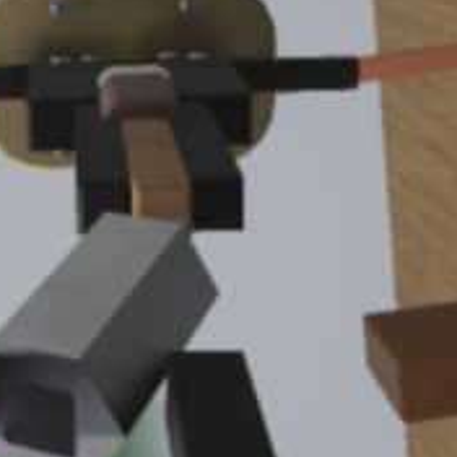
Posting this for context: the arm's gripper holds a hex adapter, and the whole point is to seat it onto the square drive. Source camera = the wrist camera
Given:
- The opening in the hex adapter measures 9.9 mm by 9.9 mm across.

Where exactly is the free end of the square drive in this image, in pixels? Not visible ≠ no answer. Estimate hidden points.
(163, 214)
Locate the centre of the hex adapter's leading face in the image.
(144, 278)
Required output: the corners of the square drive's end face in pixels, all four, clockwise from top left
(138, 191), (187, 190), (187, 237), (139, 238)
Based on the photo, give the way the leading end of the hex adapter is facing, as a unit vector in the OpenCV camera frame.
[0.39, -0.46, 0.79]
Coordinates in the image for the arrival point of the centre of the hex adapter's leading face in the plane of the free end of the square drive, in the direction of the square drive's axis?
(135, 224)
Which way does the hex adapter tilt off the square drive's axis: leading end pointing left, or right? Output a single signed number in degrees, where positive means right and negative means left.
+25.8
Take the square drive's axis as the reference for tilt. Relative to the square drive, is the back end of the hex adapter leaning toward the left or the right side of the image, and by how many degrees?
Toward the left side, 25.8 degrees
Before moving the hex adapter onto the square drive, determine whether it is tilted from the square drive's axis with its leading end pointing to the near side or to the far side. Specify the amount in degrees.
near side, 5.8°
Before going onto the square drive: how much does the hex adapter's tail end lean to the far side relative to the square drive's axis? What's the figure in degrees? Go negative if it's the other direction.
+5.8
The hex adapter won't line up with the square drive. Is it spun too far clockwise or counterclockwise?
It's spun 1.9° too far clockwise.
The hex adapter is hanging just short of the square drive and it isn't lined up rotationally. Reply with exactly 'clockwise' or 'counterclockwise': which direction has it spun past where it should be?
clockwise
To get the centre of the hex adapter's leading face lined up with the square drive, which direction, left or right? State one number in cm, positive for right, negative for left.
+0.48
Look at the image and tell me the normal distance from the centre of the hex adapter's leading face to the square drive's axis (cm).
0.48 cm
